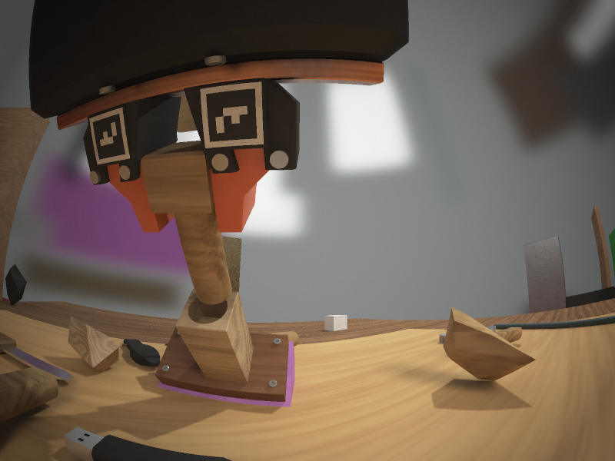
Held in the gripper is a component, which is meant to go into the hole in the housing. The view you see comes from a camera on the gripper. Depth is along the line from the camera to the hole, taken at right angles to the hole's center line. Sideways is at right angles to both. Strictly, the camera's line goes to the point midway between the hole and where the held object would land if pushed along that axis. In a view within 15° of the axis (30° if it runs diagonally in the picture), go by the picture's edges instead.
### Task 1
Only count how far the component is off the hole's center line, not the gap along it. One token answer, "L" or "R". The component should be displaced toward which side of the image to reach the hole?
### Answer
L

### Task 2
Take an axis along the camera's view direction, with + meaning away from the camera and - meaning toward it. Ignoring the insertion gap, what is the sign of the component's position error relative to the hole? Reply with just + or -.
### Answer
+

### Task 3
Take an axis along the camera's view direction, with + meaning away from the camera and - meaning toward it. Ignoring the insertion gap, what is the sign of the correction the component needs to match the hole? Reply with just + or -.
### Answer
-

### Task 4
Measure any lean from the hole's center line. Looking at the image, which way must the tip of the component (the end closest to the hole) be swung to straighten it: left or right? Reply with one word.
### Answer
right

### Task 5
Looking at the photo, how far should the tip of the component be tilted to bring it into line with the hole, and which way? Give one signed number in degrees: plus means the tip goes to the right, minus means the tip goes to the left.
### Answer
2°
